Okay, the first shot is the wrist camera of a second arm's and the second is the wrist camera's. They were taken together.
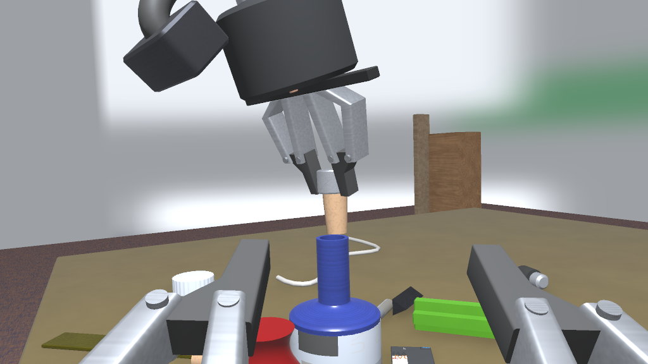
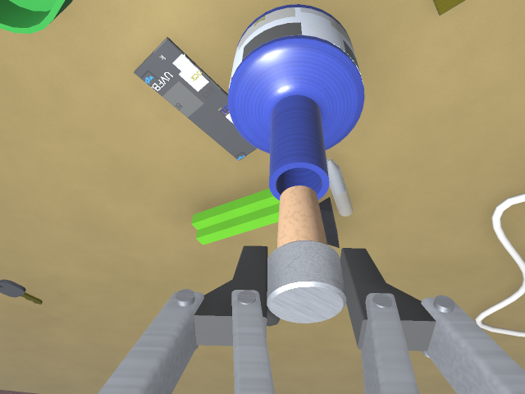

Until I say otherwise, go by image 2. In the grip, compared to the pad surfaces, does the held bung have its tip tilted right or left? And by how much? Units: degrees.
left, 1 degree
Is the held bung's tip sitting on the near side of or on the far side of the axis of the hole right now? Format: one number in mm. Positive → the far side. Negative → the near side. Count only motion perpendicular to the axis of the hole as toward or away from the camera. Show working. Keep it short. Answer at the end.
Image 2: tip at (298, 199), hole at (299, 185)
Image 1: tip at (337, 232), hole at (332, 237)
Let g be the gap along the axis, d the offset away from image 2's camera, and s the offset to the right in image 2
s ≈ -0.4 mm
In image 2 it looks 5.2 mm out along the axis: 0.7 g + 0.71 d = 5.2
In image 1 it looks 3.3 mm out along the axis: 0.98 g + 0.14 d + 0.13 s = 3.3
Solving: g = 2.8 mm, d = 4.6 mm
Answer: +4.6
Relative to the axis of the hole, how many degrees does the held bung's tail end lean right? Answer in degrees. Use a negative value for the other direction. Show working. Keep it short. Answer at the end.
Tip at (298, 199)
30 mm back along its center line: (303, 267)
If it were straight, that would be at (301, 268)
The difference has a component of 2.1 px right
At about 3.21 px/mm, that's 2.1 / 3.21 = 0.7 mm
Its tail end leans asin(0.7 / 30) = 1° that way, so its tip points left
Answer: +1
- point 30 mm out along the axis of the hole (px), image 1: (330, 193)
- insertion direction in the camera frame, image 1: [0.03, 1.00, 0.07]
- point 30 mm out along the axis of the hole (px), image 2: (302, 252)
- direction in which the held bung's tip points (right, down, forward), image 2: [0.01, -0.71, 0.71]
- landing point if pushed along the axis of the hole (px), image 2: (298, 194)
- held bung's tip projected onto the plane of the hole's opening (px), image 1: (337, 236)
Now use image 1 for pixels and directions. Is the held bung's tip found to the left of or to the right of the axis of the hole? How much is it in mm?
right, 3.4 mm
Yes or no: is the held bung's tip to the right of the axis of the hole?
yes
